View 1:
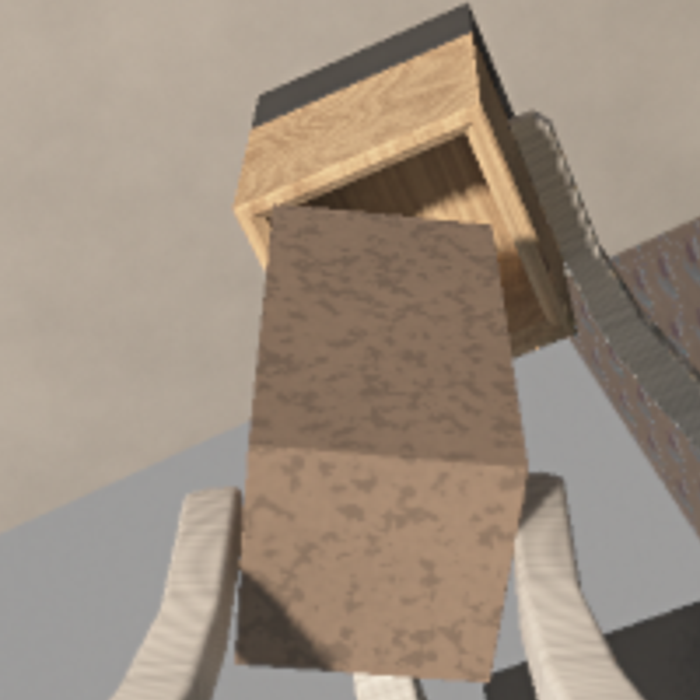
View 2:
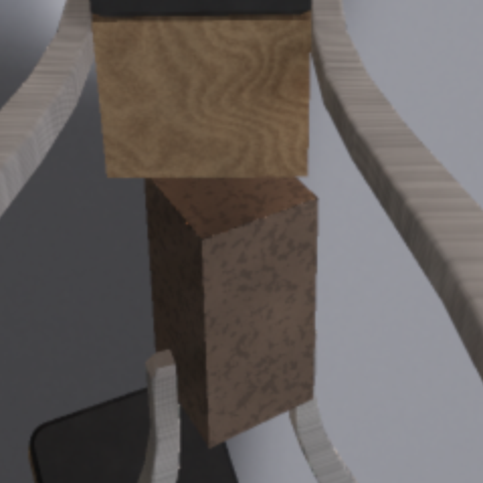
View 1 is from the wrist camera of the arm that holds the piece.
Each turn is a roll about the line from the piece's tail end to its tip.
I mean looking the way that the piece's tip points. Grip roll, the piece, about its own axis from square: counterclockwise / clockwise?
clockwise

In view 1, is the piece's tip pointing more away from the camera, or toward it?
away

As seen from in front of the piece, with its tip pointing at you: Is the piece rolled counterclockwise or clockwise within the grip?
counterclockwise

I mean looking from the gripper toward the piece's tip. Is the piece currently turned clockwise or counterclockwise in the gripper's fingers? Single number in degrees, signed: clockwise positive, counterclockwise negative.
+10

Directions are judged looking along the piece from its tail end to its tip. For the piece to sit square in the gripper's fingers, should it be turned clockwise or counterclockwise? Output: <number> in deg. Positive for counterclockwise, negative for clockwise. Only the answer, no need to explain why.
+10
